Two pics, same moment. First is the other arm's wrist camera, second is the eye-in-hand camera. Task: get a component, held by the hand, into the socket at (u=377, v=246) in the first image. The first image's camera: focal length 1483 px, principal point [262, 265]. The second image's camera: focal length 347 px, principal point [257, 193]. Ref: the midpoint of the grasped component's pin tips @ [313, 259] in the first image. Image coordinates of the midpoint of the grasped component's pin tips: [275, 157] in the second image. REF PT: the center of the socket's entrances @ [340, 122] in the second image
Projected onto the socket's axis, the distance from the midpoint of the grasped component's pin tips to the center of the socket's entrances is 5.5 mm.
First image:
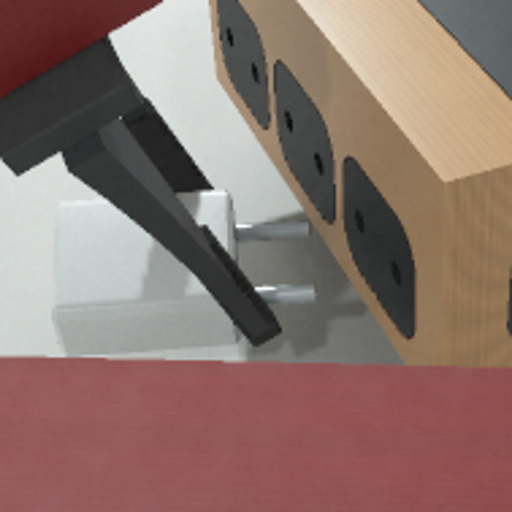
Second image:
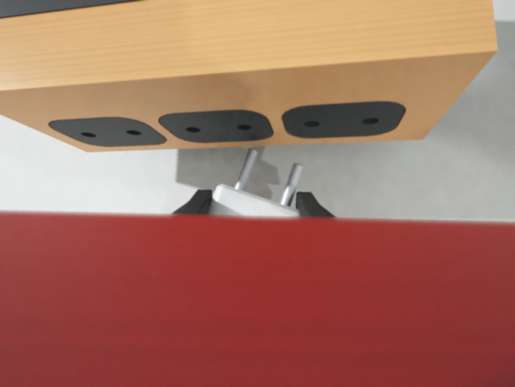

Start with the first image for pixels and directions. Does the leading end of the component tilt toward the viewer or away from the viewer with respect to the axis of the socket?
toward
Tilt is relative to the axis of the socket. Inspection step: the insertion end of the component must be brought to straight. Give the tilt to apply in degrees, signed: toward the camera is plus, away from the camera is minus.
-14°
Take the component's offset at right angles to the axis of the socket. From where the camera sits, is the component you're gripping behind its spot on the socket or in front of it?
Behind
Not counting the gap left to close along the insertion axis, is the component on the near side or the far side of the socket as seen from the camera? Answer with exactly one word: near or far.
far
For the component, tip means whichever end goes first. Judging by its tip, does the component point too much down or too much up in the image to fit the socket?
down
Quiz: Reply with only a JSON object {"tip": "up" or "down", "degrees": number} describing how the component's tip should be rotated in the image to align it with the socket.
{"tip": "up", "degrees": 11}
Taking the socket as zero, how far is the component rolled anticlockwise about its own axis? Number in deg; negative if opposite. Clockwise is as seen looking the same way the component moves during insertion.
-12
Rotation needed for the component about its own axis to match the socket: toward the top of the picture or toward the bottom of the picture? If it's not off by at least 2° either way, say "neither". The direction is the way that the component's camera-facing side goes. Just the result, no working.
up
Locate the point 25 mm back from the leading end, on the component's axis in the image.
[205, 267]
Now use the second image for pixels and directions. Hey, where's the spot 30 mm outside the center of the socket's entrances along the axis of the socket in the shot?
[342, 212]
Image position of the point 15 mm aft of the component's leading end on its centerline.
[263, 192]
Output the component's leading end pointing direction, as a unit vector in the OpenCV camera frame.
[0.32, -0.94, 0.10]
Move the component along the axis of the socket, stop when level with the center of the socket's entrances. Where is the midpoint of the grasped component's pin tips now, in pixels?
[275, 143]
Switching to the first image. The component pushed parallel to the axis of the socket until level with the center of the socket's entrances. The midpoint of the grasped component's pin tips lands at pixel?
[336, 252]
